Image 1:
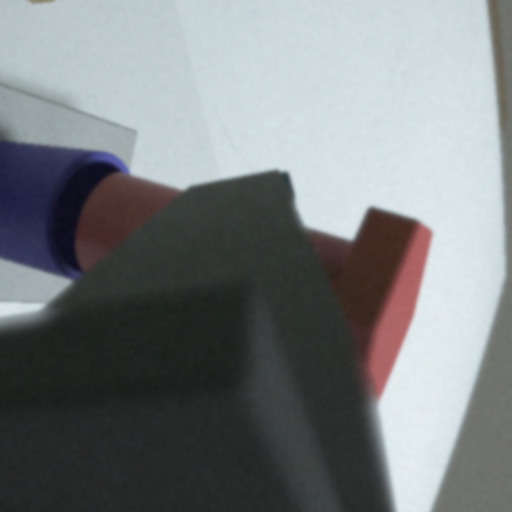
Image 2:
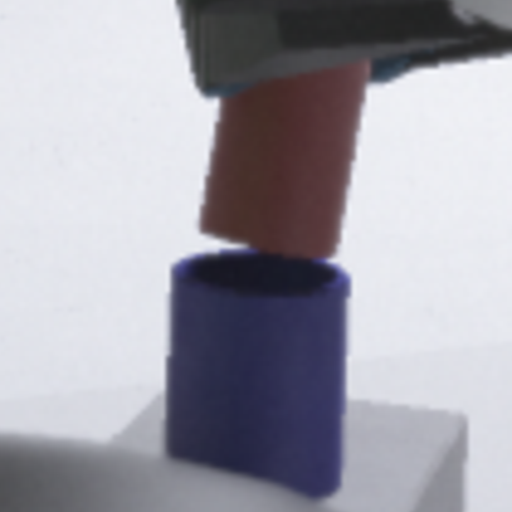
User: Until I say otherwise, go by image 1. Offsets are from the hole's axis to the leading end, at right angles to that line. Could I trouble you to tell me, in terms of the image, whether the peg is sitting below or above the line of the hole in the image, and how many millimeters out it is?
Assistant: Below, 0.8 mm
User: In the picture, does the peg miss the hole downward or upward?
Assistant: It misses downward in the picture.
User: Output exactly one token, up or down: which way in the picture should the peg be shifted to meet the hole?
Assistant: up
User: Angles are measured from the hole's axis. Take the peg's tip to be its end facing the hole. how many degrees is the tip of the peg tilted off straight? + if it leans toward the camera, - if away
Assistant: +7°
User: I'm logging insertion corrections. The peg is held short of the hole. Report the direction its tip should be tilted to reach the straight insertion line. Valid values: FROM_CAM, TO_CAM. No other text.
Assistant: FROM_CAM
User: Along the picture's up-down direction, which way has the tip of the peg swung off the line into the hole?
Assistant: Upward
